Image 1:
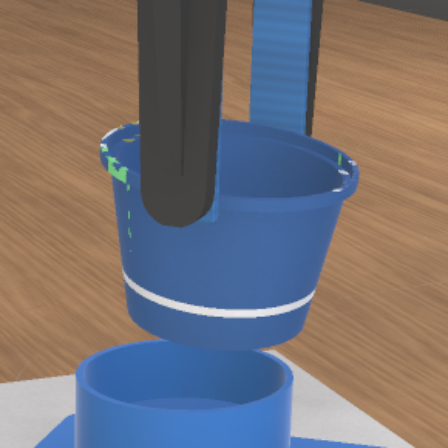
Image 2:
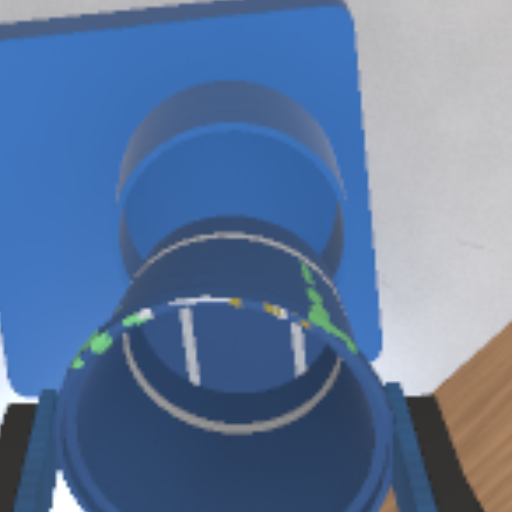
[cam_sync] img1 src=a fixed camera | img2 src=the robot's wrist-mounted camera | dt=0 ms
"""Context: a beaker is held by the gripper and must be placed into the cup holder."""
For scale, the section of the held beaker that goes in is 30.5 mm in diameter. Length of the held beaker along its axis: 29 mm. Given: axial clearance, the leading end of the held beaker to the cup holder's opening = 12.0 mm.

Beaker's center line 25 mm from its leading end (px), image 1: (230, 177)
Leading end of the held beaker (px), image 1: (217, 312)

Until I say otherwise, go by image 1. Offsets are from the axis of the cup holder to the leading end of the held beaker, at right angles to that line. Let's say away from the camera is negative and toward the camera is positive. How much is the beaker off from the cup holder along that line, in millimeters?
+1.7 mm

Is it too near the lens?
Yes

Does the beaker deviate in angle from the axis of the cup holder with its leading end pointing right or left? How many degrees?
Left, 3 degrees

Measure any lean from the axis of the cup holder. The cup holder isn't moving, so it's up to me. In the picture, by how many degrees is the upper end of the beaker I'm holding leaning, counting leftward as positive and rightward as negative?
-3°

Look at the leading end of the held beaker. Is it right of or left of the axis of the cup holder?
Right

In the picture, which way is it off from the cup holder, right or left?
right
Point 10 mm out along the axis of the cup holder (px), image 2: (233, 267)
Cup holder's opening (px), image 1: (186, 373)
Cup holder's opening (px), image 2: (231, 236)
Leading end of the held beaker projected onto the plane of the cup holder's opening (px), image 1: (215, 377)
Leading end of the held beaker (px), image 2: (235, 307)
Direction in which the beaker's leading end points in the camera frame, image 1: [-0.17, 0.91, 0.38]
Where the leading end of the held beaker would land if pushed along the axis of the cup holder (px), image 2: (233, 267)
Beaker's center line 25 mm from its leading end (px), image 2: (224, 424)

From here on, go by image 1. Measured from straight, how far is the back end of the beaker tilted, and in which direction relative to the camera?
6°, toward the camera

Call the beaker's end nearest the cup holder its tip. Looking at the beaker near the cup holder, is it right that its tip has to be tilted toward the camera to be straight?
Yes

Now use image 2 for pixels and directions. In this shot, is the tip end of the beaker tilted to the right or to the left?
It's tilted to the right.

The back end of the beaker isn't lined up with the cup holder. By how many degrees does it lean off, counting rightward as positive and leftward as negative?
-5°
